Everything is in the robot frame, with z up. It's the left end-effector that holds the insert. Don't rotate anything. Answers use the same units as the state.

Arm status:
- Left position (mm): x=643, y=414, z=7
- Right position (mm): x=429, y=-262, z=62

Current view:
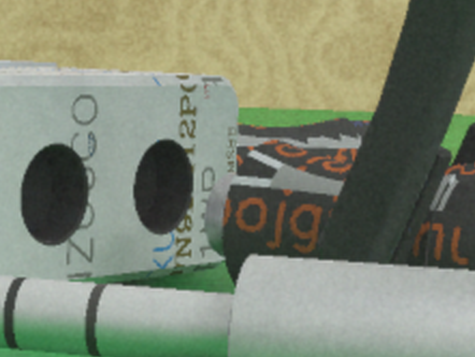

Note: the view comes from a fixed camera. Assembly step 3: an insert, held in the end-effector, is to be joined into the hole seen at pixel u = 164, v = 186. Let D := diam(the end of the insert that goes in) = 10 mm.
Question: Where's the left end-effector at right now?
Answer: x=643, y=414, z=7
